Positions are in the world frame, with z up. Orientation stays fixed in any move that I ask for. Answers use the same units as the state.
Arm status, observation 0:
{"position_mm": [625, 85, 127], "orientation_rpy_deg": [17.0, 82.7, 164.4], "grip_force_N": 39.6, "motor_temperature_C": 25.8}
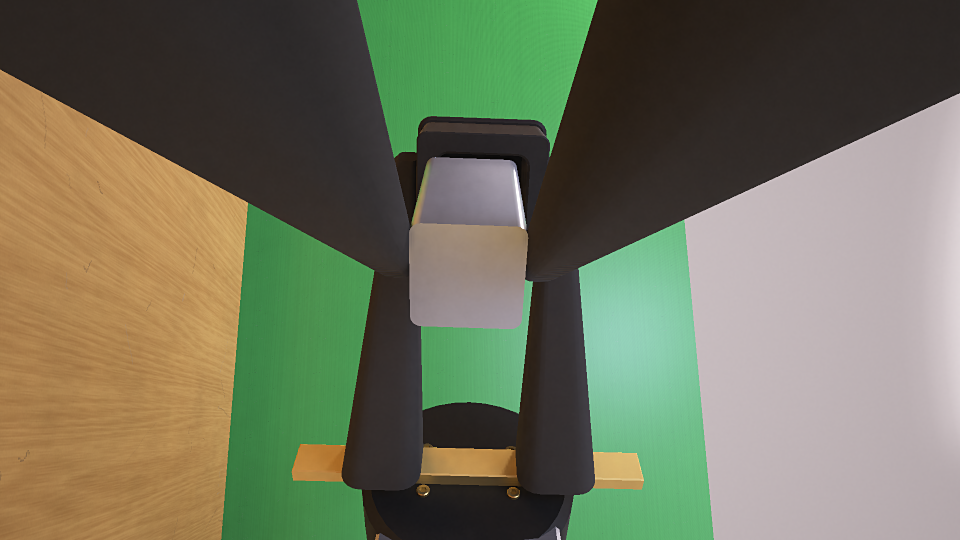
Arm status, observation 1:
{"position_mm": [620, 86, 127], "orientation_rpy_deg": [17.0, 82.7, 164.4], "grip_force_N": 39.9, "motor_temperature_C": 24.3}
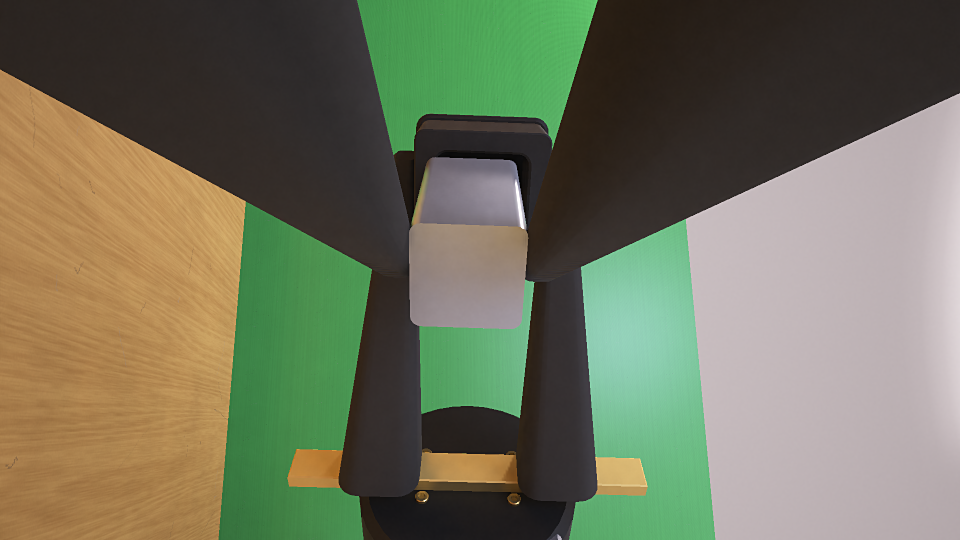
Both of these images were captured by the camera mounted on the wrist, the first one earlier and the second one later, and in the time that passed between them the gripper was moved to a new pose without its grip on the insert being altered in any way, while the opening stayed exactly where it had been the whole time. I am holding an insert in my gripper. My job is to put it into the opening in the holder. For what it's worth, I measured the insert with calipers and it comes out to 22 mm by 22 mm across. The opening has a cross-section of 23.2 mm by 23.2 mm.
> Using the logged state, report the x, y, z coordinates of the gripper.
[620, 86, 127]

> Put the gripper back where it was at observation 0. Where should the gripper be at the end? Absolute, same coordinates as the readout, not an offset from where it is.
[625, 85, 127]
